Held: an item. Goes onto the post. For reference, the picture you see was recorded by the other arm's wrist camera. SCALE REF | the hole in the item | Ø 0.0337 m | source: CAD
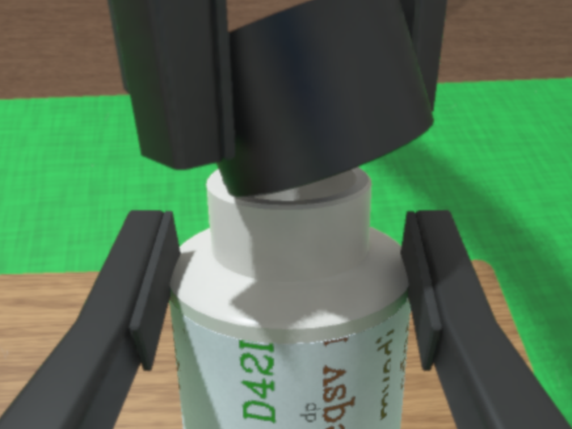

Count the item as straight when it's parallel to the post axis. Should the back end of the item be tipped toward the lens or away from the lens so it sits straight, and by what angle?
Toward the lens, 7°

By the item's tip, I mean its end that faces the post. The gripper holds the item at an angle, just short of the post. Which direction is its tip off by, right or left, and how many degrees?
Right, 20 degrees

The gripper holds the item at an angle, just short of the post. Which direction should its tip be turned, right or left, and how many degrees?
Left, 20 degrees

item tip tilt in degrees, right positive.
20

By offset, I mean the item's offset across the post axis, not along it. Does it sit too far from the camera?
No.

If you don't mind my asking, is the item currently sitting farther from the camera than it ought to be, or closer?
closer

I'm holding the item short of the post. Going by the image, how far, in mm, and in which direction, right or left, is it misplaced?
7 mm, right

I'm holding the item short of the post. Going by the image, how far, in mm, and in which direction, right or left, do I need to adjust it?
7 mm, left
